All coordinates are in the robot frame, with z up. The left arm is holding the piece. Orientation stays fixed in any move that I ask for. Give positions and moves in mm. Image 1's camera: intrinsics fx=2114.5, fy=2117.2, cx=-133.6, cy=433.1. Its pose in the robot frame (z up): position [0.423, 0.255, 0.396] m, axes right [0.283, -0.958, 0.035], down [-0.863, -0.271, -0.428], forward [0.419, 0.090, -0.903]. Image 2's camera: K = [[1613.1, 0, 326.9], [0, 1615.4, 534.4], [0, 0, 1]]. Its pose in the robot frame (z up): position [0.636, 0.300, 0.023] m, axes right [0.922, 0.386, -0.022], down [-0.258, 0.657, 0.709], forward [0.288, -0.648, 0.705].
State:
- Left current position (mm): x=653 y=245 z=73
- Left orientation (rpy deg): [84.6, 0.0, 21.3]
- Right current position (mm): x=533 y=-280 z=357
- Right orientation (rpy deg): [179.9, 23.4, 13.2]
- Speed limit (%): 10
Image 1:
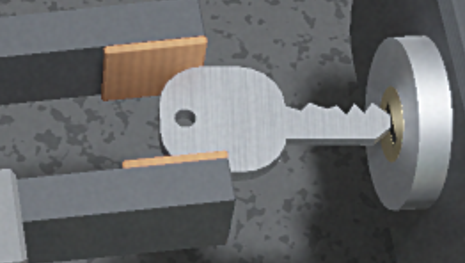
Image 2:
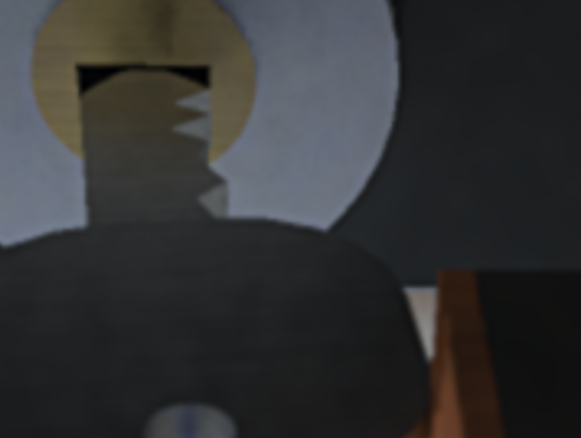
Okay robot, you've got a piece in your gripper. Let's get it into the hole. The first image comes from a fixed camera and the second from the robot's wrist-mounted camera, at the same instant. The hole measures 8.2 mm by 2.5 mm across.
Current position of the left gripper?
x=653 y=245 z=73

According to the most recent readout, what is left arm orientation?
[84.6, 0.0, 21.3]

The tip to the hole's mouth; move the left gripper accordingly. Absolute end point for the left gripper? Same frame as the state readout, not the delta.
x=653 y=245 z=73
